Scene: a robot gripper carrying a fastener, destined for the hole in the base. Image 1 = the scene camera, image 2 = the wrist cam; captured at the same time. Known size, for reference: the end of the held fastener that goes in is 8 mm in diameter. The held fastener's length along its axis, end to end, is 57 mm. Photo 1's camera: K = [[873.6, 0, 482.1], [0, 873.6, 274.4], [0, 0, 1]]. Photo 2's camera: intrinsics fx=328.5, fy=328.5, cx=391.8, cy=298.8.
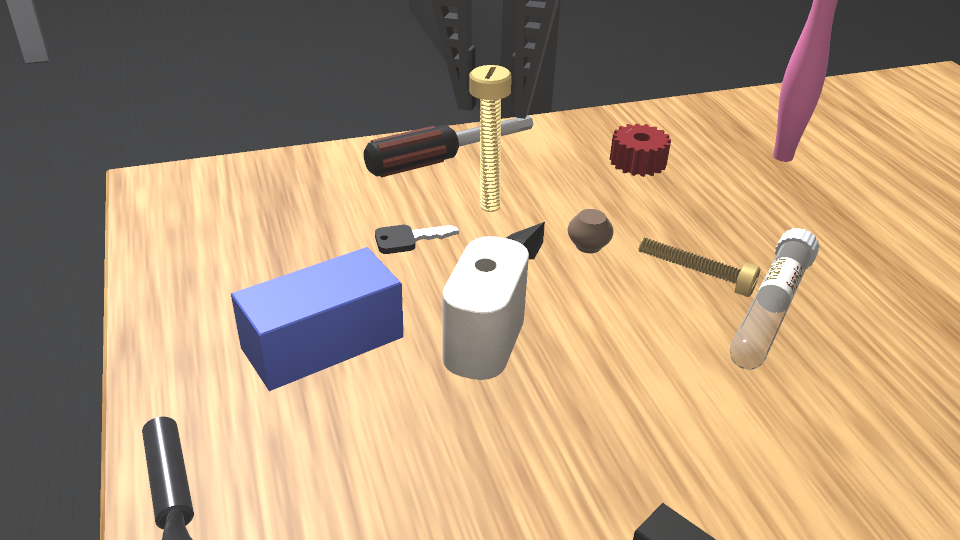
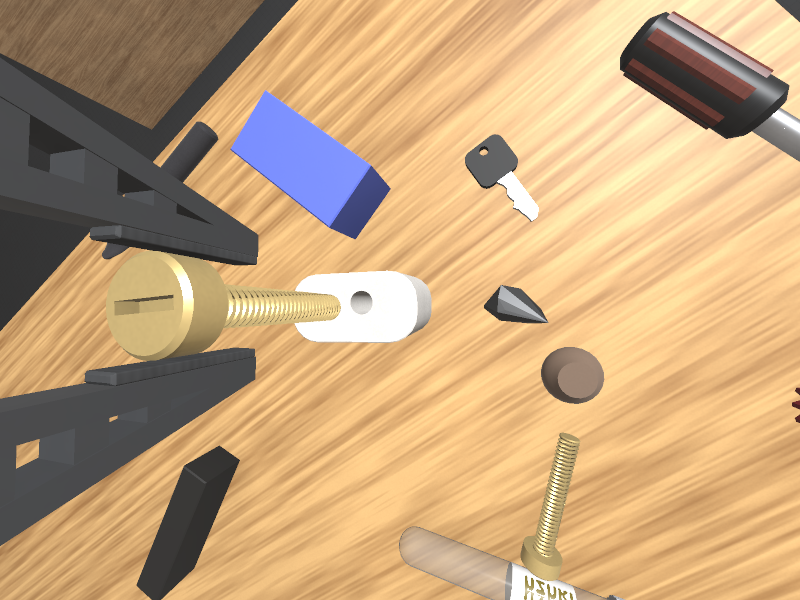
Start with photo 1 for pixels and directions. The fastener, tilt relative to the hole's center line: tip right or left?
right
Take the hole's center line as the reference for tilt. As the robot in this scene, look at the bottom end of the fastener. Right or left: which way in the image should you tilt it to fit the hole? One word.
left
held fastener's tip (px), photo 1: (490, 207)
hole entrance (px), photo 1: (485, 265)
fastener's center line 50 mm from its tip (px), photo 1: (490, 90)
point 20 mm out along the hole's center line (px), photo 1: (487, 225)
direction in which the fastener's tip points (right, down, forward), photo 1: [0.01, 0.80, 0.60]
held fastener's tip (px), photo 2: (329, 307)
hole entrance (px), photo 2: (361, 302)
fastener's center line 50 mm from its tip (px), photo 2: (185, 305)
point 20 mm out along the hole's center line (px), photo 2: (339, 303)
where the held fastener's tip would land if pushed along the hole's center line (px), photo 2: (362, 304)
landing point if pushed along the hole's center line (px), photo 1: (488, 264)
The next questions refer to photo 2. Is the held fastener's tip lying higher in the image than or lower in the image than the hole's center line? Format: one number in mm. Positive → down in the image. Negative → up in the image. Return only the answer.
+0.9
